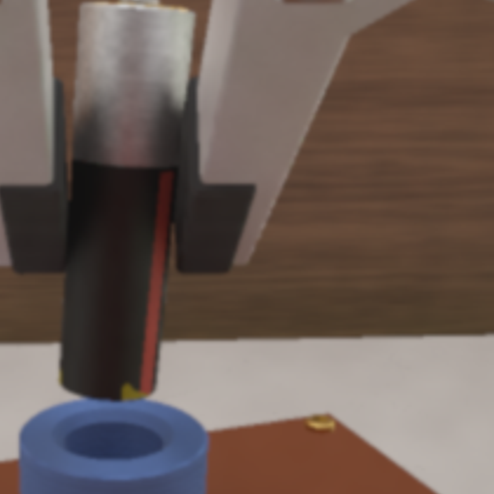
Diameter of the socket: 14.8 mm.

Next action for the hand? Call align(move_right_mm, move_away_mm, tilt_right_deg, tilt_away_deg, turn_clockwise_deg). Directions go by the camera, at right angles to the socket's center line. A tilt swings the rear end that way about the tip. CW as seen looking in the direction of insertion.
align(0.9, -0.8, -4, -3, 0)
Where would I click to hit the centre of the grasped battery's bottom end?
(107, 386)
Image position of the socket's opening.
(113, 432)
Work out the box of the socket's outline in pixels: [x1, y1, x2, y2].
[63, 412, 163, 455]
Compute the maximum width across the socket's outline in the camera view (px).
100
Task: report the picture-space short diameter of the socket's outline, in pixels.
43
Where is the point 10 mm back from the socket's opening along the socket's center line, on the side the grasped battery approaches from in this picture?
(113, 369)
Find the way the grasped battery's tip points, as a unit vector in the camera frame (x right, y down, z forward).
[-0.07, 0.92, 0.38]
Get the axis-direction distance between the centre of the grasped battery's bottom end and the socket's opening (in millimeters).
7
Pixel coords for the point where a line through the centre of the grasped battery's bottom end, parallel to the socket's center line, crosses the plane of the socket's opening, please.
(107, 430)
